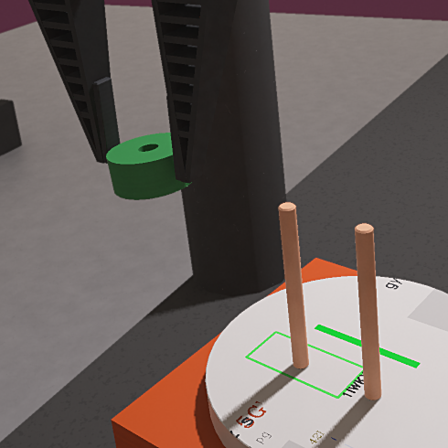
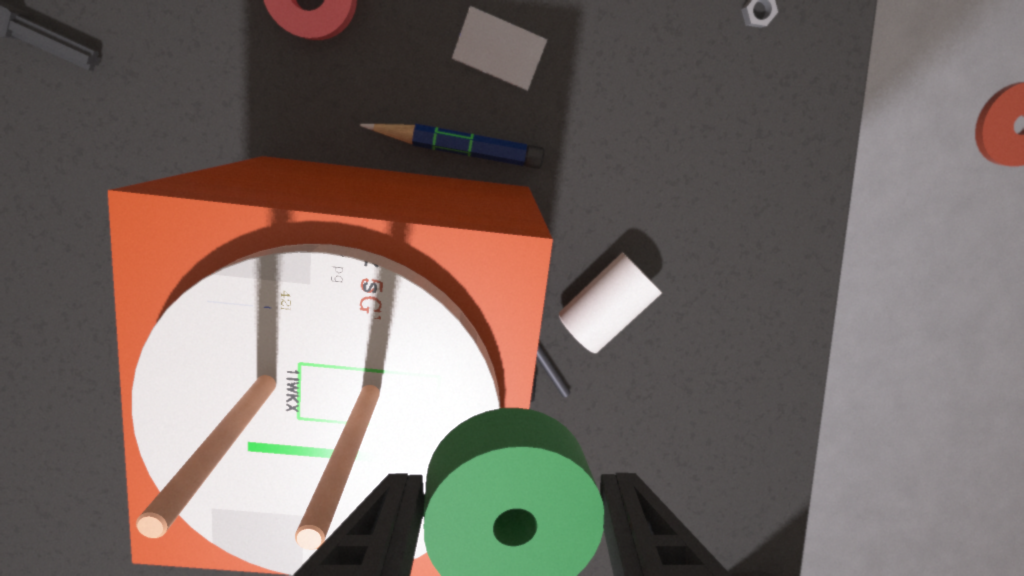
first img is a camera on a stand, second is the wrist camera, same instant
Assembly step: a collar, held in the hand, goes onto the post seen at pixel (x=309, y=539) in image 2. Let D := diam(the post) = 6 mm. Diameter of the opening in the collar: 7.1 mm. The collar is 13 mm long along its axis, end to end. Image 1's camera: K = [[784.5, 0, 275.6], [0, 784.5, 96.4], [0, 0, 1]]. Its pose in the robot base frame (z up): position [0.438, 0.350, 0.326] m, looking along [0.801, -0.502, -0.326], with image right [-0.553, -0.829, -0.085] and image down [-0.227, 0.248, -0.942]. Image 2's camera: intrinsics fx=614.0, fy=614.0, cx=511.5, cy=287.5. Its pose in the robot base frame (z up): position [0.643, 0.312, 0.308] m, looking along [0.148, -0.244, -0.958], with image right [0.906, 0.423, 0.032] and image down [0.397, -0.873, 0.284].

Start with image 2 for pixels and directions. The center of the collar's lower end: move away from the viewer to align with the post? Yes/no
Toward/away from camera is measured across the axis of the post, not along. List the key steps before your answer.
Image 2: leading end at (507, 479), post at (309, 539)
Image 1: leading end at (155, 182), post at (286, 205)
Let g be the gap along the axis, d the offset away from image 2's camera, and s the offset to the right in image 2
s ≈ 33.8 mm
In image 2 it looks -19.0 mm out along the axis: 0.66 g + 0.74 d - 0.14 s = -19.0
In image 1 it looks -44.4 mm across the axis (right is positive): 0.72 d - 0.69 s = -44.4
Solving: g = 11.2 mm, d = -29.3 mm
Final answer: yes

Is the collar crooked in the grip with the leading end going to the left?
yes

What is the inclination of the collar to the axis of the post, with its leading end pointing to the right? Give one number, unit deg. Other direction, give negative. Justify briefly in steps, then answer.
Leading end at (507, 479)
10 mm back along its center line: (513, 515)
If it were straight, that would be at (508, 515)
The difference has a component of 4.5 px to the right
At about 6.13 px/mm, that's 4.5 / 6.13 = 0.7 mm
Its tail end leans asin(0.7 / 10) = 4° that way, so its leading end points to the left
Final answer: -4

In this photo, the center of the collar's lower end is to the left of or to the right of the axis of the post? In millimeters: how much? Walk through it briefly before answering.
Leading end at (507, 479), post at (309, 539)
Gap along the axis ≈ 11.1 mm
Pushed straight on, it lands at (505, 446)
Its miss has a component of 171.8 px to the right
Scale that way ≈ 5.08 px/mm
Offset = 171.8 / 5.08 = 33.8 mm
Final answer: 33.8 mm right
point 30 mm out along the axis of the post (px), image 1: (279, 124)
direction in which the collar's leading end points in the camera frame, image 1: [0.15, 0.95, 0.28]
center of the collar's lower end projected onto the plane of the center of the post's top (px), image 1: (159, 211)

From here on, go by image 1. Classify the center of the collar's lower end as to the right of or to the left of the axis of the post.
left
